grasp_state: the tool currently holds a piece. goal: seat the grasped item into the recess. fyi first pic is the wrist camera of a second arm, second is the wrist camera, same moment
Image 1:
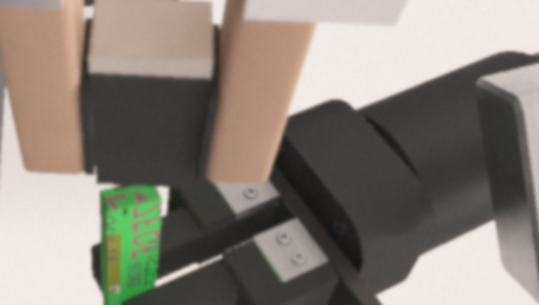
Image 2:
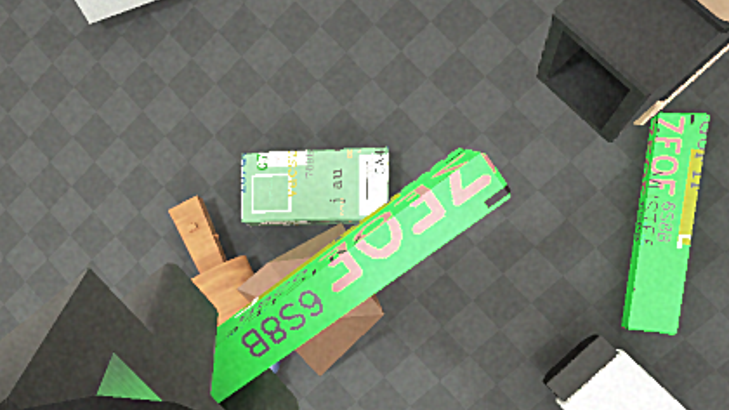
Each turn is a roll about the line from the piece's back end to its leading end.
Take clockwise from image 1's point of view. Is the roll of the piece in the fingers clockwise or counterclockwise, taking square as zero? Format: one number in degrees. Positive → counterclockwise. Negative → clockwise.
-9
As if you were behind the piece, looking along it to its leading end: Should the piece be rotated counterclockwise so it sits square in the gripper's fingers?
no
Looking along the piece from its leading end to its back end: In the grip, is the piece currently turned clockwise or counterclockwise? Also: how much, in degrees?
clockwise, 9°
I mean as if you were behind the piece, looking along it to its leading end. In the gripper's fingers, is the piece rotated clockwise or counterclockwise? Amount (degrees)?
counterclockwise, 9°
